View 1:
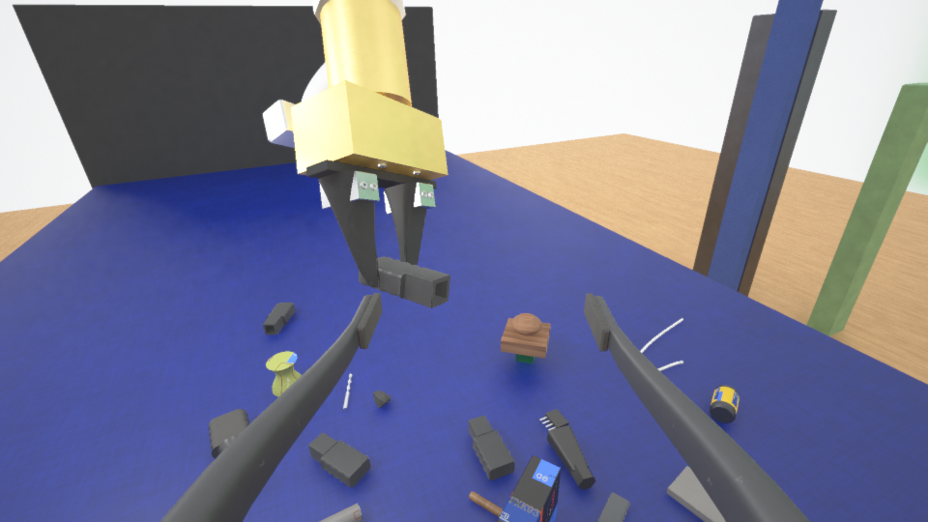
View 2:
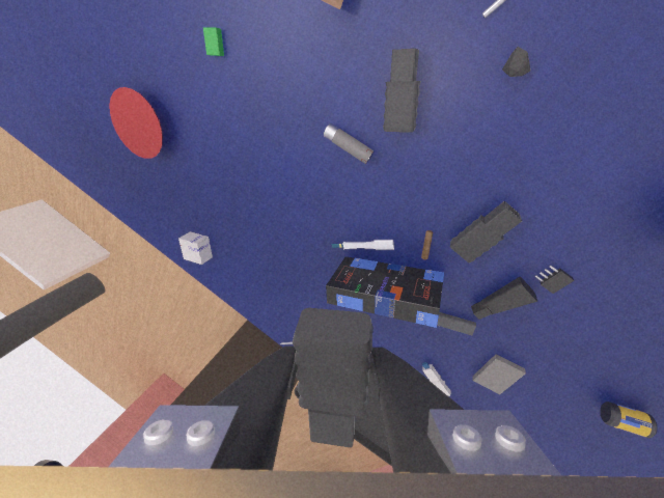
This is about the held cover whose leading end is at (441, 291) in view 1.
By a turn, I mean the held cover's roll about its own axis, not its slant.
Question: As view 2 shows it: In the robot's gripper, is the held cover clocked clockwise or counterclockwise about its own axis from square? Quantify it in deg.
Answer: clockwise, 7°
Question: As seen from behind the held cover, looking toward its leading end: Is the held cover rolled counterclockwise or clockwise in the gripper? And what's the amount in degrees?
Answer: clockwise, 7°
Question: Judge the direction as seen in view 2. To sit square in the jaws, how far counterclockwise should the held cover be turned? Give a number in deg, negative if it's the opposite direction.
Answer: 7
